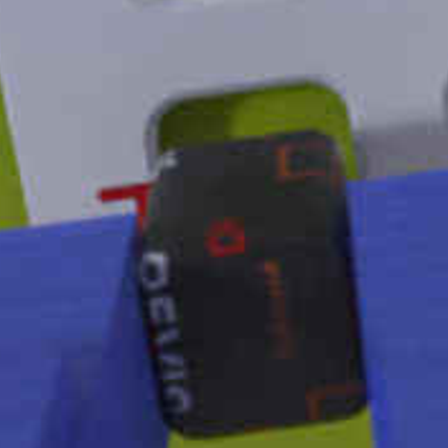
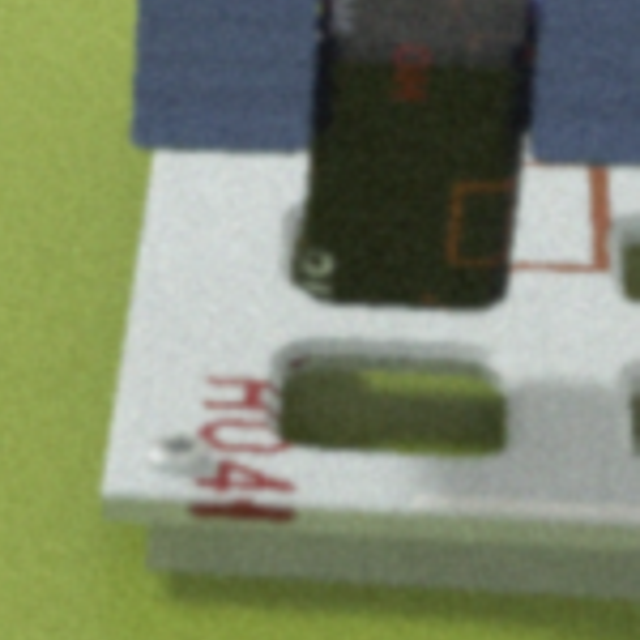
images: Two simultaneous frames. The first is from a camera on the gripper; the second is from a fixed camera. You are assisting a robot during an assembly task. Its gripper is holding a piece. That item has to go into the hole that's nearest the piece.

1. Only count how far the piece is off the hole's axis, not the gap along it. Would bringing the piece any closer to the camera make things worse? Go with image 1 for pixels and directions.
Yes
